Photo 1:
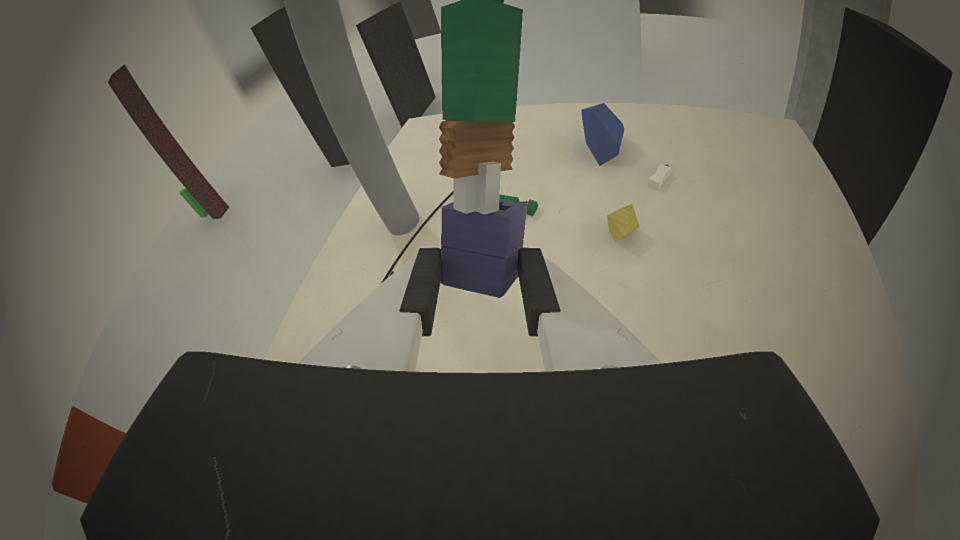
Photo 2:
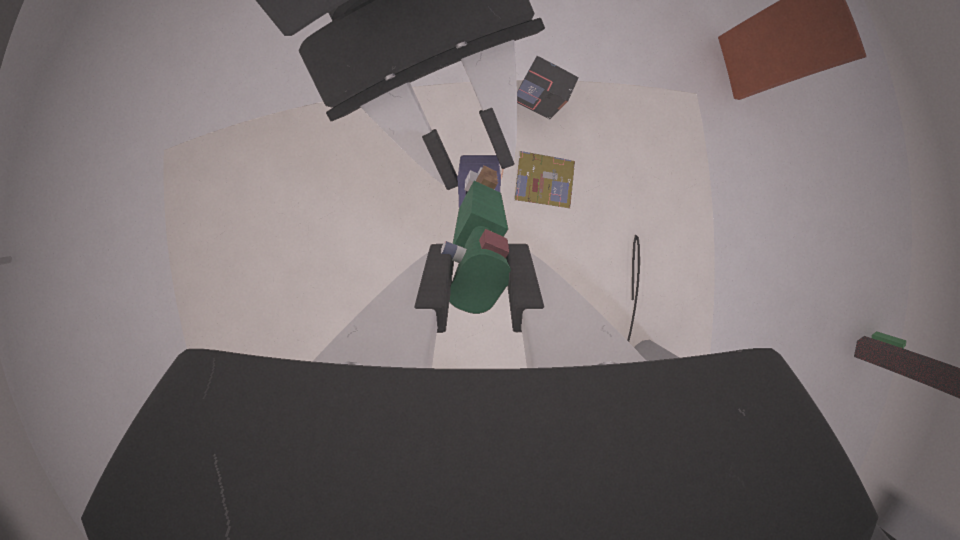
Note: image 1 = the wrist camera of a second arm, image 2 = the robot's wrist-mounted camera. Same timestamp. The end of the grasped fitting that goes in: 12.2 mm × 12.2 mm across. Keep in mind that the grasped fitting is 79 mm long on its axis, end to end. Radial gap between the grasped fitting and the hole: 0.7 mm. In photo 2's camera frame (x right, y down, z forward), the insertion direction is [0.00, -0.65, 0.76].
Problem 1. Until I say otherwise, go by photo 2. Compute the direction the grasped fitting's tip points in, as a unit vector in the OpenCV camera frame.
[0.00, -0.59, 0.81]
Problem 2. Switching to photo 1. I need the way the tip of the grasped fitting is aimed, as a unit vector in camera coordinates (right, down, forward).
[-0.03, 0.89, 0.46]
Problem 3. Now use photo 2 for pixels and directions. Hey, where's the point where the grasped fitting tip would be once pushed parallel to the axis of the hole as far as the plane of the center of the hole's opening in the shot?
(479, 179)
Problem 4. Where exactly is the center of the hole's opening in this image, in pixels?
(479, 192)
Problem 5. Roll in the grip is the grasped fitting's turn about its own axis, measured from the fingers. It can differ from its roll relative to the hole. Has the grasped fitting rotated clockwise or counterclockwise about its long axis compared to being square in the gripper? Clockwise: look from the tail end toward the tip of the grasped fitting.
clockwise
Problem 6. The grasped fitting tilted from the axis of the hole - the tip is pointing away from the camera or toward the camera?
away
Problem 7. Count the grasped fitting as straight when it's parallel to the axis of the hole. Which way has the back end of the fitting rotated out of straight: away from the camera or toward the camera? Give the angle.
Toward the camera, 5°
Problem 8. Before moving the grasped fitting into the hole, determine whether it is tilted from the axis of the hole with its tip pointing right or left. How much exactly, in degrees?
0 degrees
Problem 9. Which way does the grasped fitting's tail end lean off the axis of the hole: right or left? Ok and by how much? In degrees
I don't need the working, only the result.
0 degrees
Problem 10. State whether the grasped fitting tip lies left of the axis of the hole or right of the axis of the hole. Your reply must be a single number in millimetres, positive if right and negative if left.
0.3
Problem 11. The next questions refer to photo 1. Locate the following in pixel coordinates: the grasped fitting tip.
(476, 207)
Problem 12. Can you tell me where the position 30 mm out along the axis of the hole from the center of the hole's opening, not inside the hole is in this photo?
(492, 103)
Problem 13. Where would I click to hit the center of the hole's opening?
(486, 205)
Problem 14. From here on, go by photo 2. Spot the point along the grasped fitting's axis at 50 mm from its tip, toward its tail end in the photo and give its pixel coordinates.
(479, 232)
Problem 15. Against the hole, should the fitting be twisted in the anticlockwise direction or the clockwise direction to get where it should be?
anticlockwise
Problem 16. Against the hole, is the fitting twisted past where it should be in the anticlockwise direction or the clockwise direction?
clockwise
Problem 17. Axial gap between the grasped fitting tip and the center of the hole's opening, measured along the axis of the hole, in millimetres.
0.7 mm
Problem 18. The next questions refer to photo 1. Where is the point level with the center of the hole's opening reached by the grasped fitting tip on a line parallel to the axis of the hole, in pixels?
(476, 209)
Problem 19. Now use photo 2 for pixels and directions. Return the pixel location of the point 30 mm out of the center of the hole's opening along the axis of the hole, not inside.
(479, 226)
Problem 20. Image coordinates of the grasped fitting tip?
(479, 179)
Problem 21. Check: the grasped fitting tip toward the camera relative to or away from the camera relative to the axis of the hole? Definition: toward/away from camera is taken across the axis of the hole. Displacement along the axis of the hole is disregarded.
toward
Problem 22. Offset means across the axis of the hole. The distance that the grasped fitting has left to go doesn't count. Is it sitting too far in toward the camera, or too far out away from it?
Too far in toward the camera
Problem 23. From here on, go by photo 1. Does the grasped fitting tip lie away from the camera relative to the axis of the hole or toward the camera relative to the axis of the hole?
toward
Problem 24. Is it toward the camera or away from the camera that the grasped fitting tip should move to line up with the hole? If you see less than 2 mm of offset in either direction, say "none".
away
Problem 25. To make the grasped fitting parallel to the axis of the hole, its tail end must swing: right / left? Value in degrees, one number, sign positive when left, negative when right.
-1
